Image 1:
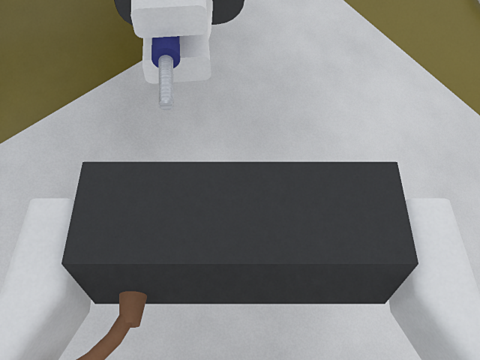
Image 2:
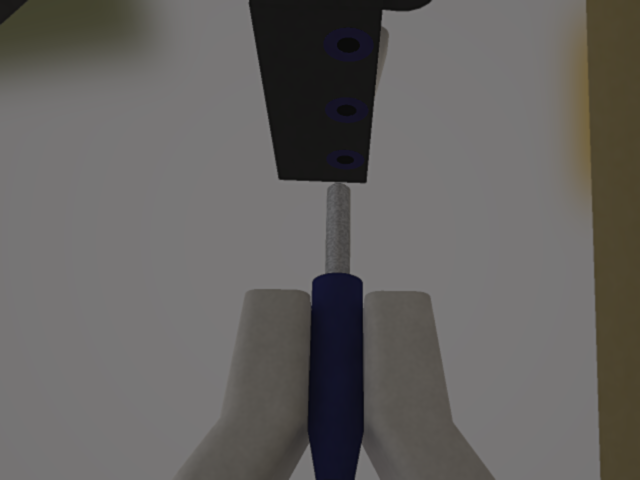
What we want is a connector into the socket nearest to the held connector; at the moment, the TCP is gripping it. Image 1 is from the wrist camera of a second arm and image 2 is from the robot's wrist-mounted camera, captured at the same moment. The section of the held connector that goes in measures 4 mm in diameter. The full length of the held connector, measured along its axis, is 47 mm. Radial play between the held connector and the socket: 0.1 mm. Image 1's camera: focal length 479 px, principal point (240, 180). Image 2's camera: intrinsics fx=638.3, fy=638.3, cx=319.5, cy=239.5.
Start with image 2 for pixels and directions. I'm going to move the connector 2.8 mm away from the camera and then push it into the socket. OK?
Not yet. That move goes the wrong way. Tilt the connector's tail end 5° away from the camera, pivoting on its tip. Move the connector 2.8 mm toward the camera. Then push it straight in.
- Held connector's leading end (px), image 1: (166, 106)
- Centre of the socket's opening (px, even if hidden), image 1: (144, 202)
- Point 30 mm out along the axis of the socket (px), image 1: (156, 102)
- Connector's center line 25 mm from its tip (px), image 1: (165, 42)
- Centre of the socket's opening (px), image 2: (348, 45)
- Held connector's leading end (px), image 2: (338, 187)
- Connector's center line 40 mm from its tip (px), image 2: (335, 425)
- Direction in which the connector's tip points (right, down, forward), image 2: [0.02, -0.88, 0.48]
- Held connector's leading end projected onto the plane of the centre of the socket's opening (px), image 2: (345, 55)
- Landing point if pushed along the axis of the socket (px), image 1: (156, 201)

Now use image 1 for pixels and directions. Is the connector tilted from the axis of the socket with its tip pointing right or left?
Right

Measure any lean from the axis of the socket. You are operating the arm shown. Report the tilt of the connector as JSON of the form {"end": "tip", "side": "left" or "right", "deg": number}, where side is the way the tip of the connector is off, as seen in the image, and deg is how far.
{"end": "tip", "side": "right", "deg": 5}

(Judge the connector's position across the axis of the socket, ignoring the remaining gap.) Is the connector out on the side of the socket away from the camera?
No

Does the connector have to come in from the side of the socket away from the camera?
No

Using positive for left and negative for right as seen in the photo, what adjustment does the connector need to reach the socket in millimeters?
+2.7 mm

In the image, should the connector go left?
Yes
